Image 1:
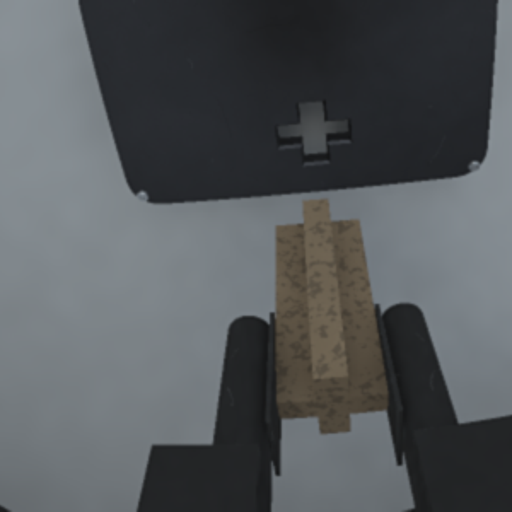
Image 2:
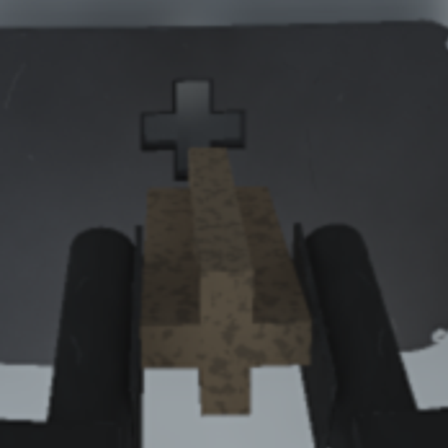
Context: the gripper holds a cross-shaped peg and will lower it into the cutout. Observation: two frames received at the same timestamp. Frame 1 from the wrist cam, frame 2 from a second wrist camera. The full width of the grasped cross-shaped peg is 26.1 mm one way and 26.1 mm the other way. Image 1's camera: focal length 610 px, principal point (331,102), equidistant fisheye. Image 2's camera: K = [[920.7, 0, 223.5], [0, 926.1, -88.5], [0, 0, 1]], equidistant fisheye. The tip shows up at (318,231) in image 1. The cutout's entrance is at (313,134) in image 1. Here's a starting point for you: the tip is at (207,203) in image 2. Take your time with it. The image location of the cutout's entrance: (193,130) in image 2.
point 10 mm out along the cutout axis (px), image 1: (315,148)
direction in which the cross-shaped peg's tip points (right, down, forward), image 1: [-0.07, -0.49, 0.87]
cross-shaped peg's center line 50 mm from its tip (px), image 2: (221,306)
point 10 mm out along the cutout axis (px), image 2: (194,141)
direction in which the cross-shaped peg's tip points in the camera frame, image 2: [-0.06, -0.04, 1.00]
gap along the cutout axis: 57.2 mm
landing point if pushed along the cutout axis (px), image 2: (198,132)
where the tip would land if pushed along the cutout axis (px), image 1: (310,133)
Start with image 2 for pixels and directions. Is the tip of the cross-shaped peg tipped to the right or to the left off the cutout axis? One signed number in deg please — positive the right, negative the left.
0
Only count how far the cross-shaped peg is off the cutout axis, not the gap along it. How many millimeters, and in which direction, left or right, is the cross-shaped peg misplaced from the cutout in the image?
1.4 mm, right
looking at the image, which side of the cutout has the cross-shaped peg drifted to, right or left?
right
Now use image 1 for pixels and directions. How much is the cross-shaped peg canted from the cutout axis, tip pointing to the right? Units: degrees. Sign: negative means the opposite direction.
0
